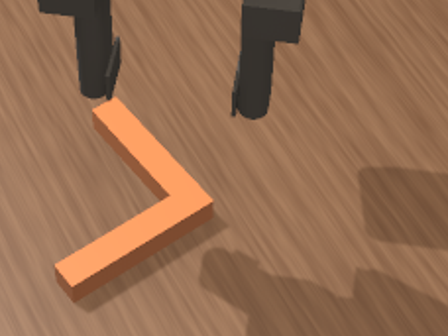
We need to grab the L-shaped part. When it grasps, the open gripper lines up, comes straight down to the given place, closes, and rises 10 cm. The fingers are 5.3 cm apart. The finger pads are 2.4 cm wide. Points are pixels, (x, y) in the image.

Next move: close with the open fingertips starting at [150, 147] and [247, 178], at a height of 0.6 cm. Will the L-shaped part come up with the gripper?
No.
